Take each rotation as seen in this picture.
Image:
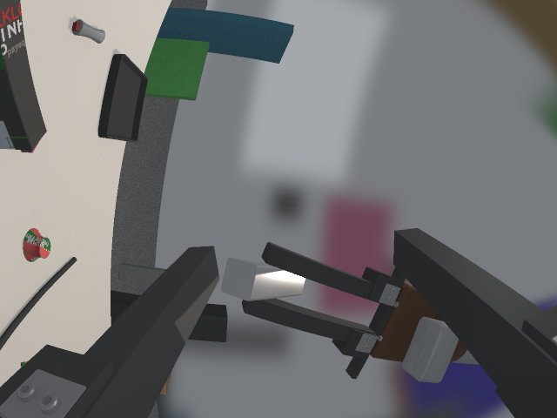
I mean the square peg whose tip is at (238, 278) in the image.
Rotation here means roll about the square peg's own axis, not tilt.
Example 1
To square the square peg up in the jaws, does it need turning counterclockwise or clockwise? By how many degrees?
Clockwise, 11 degrees

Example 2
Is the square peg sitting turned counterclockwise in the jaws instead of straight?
Yes
